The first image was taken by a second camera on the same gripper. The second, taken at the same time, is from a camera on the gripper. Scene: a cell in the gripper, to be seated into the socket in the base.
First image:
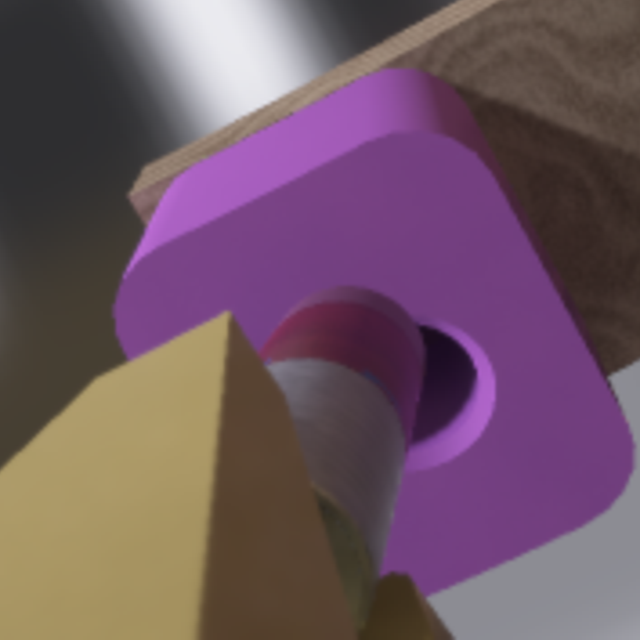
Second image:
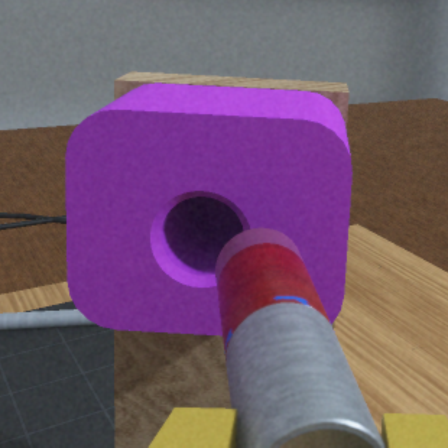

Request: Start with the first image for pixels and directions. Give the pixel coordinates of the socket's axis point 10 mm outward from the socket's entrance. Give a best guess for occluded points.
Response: (409, 440)
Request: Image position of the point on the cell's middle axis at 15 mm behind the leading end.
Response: (327, 405)
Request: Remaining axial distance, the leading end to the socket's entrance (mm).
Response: 11.8 mm
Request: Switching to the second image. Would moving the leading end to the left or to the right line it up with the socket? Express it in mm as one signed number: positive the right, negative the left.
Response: -11.0
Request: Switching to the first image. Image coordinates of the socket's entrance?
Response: (405, 396)
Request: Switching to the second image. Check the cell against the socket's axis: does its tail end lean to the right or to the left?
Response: Right
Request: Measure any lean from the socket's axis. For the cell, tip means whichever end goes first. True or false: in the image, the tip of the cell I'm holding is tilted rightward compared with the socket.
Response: False
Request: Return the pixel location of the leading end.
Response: (258, 268)
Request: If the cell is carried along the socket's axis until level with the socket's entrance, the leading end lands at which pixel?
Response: (264, 240)
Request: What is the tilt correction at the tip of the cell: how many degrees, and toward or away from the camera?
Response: 4° toward the camera
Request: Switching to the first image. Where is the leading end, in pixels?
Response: (348, 358)
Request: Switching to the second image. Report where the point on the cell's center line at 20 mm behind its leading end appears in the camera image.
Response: (275, 329)
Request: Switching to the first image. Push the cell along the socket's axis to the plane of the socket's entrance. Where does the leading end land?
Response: (349, 310)
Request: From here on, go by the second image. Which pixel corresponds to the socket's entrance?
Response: (201, 239)
